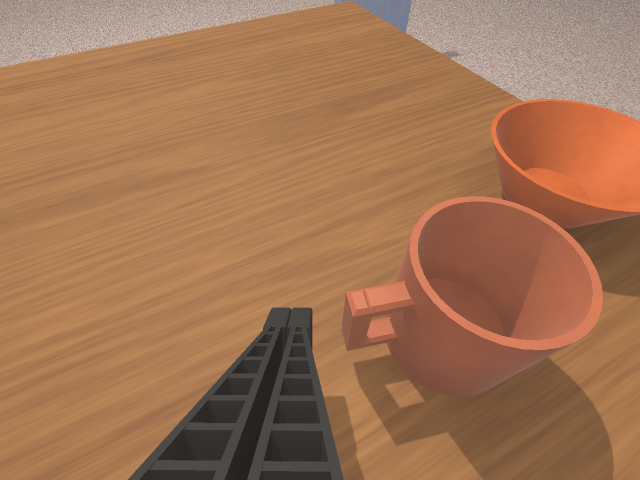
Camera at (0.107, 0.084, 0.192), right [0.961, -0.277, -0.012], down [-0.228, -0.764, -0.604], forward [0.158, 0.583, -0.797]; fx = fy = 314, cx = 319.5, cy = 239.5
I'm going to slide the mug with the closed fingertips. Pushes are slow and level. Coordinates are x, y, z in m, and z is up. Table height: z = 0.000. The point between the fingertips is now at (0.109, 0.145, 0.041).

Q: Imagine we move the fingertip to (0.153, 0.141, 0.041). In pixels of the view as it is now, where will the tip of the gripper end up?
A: (377, 312)

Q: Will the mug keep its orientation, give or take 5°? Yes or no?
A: Yes
